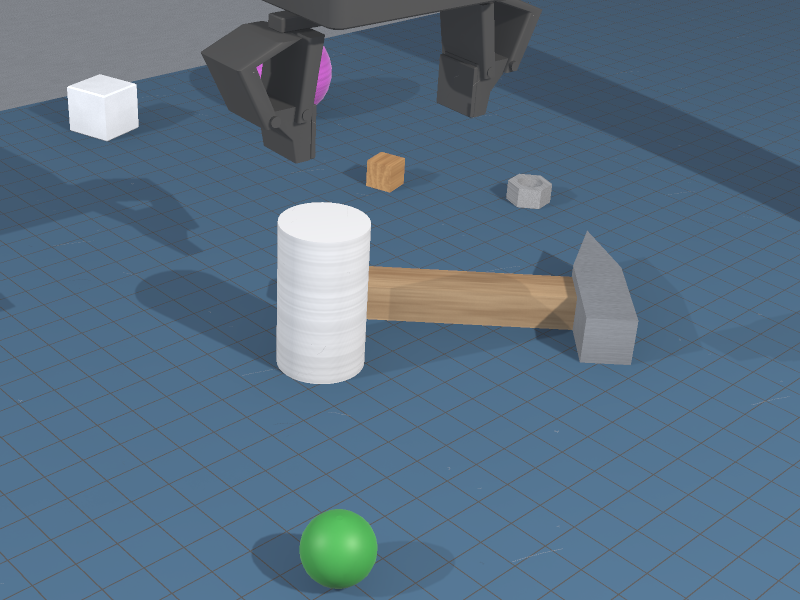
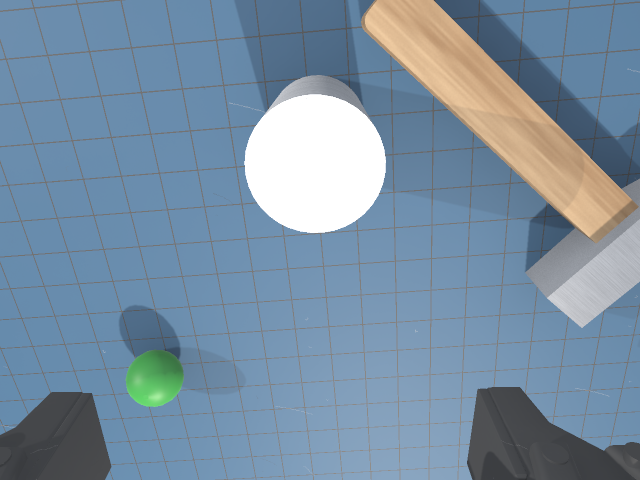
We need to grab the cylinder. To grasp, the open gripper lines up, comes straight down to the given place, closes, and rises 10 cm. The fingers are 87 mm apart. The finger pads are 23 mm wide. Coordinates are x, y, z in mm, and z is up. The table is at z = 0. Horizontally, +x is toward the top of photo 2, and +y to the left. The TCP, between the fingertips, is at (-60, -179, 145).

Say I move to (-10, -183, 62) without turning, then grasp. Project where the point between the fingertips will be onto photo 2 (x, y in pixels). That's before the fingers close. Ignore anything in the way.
(310, 142)

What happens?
It's held firmly, and lifts cleanly.
